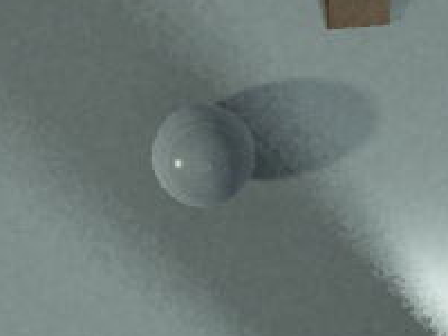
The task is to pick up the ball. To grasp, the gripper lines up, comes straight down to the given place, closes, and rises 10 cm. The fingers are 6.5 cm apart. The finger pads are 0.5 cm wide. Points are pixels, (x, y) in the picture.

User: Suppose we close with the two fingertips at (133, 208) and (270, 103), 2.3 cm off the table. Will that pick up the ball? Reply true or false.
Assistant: true
